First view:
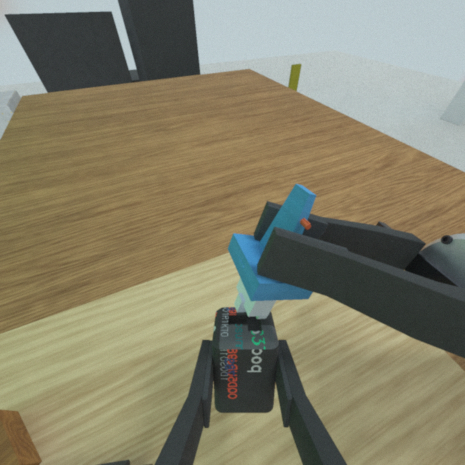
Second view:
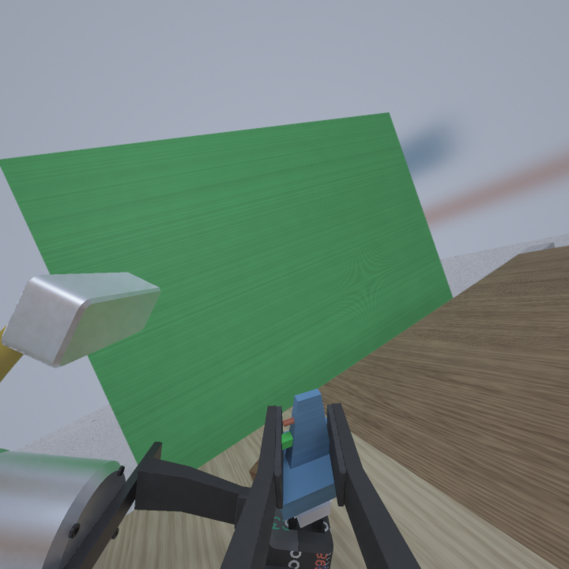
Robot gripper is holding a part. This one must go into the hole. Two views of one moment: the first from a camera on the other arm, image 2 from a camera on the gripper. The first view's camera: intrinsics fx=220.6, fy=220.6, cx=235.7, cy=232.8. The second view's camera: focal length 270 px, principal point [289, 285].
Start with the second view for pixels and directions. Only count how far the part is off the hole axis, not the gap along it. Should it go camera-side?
No.
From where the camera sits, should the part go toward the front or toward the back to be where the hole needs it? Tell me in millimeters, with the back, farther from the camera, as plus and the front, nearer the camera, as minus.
+1.7 mm
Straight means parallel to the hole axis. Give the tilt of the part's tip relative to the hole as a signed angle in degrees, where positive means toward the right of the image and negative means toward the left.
+6°
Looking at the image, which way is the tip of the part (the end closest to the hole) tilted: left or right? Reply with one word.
right
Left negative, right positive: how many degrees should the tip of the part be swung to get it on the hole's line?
-6°
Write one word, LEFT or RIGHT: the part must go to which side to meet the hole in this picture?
LEFT
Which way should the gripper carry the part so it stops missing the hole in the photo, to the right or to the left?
It should carry it to the left.
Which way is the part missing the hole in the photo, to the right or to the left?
It's missing it to the right.
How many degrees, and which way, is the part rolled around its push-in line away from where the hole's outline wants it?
20° counterclockwise.
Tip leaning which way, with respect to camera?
Away from the camera.
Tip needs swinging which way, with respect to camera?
Toward the camera.
